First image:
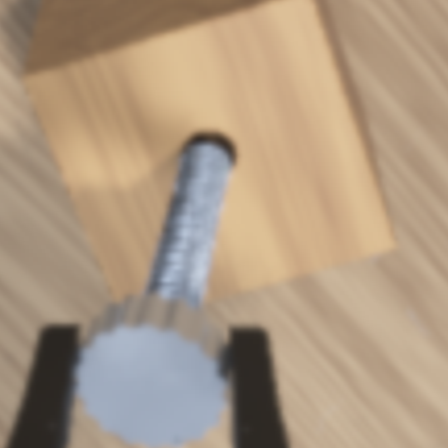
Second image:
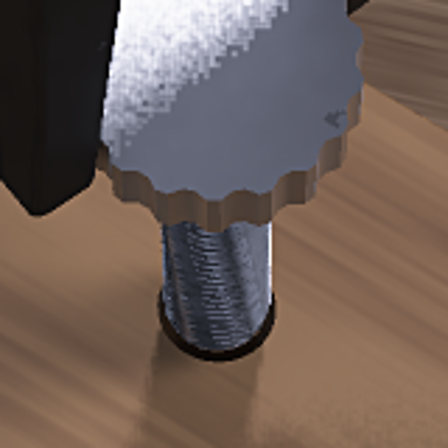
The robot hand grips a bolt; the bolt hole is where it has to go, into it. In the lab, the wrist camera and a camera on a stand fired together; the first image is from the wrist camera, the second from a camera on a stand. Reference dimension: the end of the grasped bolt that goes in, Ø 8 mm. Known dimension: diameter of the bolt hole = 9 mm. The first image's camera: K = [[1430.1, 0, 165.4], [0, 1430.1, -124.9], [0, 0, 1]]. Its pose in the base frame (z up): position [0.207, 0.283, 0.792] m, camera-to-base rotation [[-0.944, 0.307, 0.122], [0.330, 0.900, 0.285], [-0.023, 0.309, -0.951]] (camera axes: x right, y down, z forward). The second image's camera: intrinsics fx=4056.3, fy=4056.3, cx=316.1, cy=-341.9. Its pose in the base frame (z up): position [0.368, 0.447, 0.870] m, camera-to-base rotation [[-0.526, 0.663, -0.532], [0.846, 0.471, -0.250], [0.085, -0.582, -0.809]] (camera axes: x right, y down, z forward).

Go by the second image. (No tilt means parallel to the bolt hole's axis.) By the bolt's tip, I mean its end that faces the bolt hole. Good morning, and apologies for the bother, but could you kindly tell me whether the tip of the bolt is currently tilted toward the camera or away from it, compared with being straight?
Away
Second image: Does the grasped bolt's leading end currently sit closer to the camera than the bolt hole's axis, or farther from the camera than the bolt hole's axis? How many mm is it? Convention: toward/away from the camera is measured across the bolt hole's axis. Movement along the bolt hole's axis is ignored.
Closer, 0.6 mm
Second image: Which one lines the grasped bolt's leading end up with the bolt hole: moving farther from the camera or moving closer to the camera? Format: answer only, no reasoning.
Farther
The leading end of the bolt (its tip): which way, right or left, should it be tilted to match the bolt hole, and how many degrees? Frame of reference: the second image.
Left, 3°
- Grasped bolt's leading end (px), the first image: [205, 164]
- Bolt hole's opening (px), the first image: [208, 155]
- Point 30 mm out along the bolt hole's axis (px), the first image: [210, 264]
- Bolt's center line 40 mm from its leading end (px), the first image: [162, 337]
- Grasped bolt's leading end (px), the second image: [217, 302]
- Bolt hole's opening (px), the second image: [216, 307]
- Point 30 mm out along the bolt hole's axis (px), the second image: [244, 112]
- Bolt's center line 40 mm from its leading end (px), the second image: [215, 110]
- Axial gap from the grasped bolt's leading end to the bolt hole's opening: 2.1 mm
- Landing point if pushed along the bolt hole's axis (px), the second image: [215, 315]
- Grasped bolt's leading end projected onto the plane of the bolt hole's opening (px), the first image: [205, 157]
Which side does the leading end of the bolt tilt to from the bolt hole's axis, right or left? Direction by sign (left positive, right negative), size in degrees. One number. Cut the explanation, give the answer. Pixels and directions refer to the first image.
-8
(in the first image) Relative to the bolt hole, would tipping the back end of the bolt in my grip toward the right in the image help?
Yes
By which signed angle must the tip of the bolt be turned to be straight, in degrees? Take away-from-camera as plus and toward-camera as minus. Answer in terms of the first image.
+4°
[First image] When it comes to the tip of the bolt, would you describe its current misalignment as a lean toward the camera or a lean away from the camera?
Toward
